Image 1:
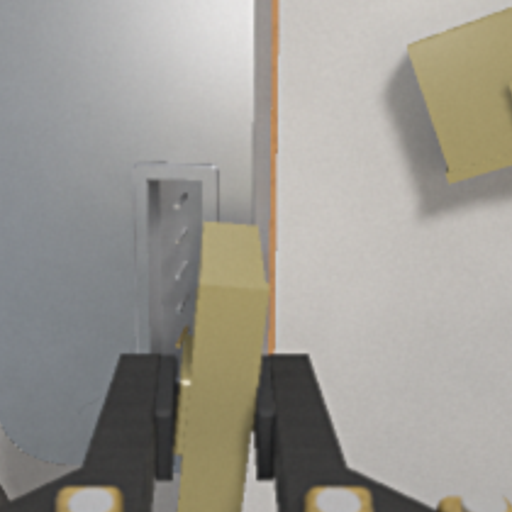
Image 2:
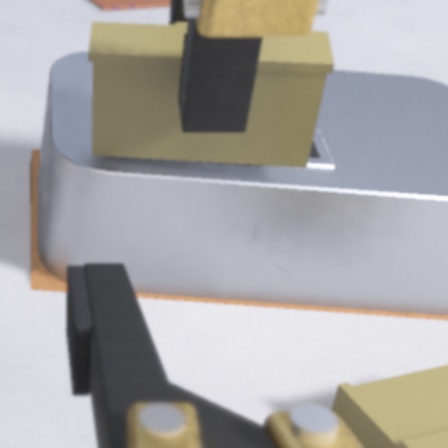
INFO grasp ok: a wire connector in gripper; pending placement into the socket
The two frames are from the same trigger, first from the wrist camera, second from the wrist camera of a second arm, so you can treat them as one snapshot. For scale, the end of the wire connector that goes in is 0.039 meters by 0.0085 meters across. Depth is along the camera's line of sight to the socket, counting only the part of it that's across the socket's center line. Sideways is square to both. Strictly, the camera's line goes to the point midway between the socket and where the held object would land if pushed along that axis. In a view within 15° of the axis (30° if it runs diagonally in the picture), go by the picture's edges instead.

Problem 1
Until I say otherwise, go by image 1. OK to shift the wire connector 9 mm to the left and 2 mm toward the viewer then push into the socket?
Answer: No. Swing the wire connector's tail end 10 deg to the left and 3 deg toward the viewer, pivoting on its leading end. Twist it 6 deg anticlockwise, as seen from its tail end. Then make that move, and guide it straight in.

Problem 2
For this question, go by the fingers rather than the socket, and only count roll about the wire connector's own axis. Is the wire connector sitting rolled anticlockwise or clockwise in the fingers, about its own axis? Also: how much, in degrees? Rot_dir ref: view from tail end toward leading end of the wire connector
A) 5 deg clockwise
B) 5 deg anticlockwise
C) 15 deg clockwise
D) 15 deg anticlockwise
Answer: A
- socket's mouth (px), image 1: [175, 297]
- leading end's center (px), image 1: [218, 335]
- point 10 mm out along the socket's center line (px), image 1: [163, 319]
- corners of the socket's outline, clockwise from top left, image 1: [146, 178], [202, 180], [203, 411], [150, 408]
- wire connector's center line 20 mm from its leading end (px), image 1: [219, 403]
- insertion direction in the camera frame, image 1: [0.15, -0.20, 0.97]
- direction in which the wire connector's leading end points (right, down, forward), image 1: [0.00, -0.31, 0.95]
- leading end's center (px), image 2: [196, 146]
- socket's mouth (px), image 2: [215, 137]
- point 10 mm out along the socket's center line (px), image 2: [224, 94]
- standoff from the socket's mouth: 3 mm
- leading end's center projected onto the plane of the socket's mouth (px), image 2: [194, 157]
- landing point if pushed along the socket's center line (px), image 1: [221, 329]
